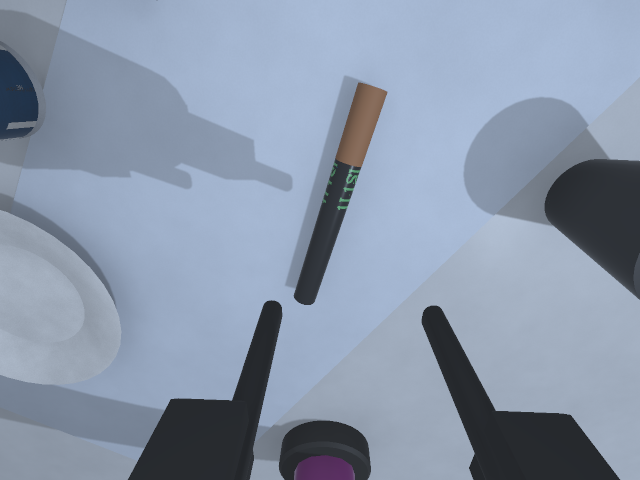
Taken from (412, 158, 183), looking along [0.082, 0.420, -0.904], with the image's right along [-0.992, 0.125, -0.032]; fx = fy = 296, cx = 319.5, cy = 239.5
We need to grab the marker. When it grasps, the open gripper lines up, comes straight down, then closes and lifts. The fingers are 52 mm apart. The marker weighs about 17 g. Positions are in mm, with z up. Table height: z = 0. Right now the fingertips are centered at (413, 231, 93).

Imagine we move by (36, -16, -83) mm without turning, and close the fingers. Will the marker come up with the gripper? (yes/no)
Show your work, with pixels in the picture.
Open fingertips: (240, 208) and (324, 210)
Their height above the table: 10 mm
Way in: a finger hits the marker at (334, 209).
Answer: no

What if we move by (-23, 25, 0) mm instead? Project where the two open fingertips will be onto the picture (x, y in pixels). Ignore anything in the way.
(349, 354) and (479, 358)

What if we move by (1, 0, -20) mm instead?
(287, 281) and (406, 285)

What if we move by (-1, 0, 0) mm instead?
(285, 310) and (424, 314)

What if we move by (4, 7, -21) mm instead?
(284, 294) and (399, 298)

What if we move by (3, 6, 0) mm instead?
(276, 322) and (412, 327)

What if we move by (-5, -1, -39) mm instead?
(304, 256) and (410, 259)

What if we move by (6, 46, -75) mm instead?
(301, 295) and (379, 297)
